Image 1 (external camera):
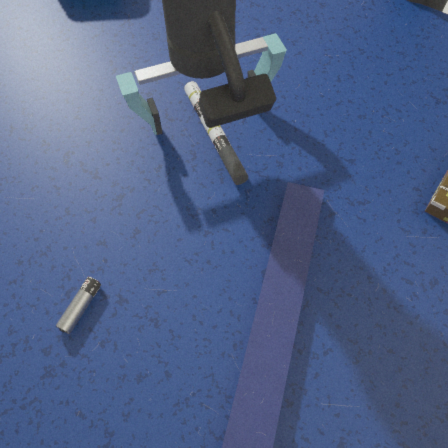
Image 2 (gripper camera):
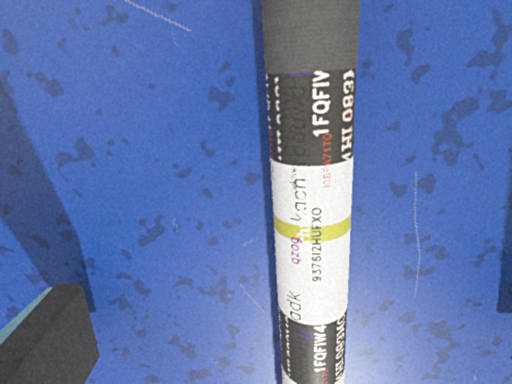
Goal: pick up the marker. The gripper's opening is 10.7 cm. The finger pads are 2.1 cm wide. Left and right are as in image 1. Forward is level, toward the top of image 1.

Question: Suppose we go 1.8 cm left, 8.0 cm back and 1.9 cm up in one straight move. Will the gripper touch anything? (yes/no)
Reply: no
